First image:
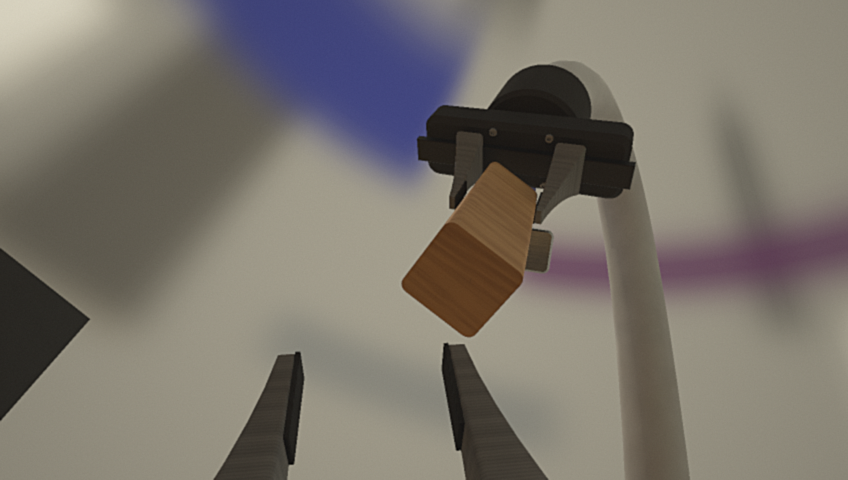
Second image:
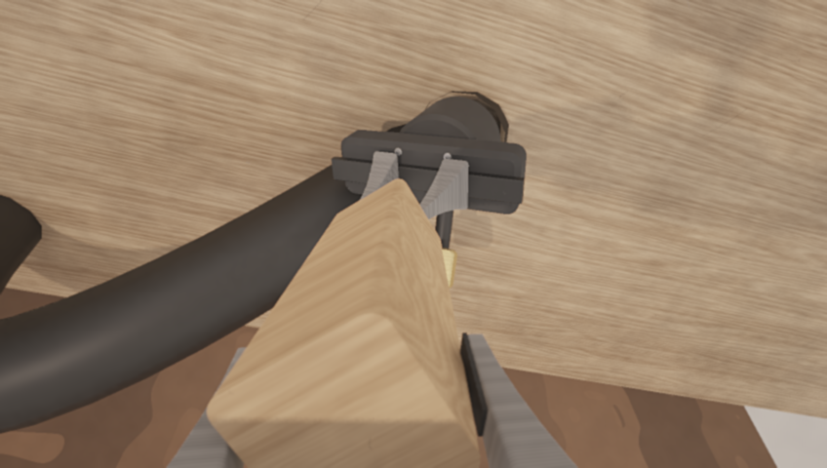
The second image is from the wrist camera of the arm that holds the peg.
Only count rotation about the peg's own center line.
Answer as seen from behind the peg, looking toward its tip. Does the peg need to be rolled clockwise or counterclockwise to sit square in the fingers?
Clockwise
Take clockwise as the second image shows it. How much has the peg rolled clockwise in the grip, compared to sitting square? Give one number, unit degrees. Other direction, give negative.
-31
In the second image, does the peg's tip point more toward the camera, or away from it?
Away
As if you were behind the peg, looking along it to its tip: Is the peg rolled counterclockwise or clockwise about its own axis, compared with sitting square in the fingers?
Counterclockwise
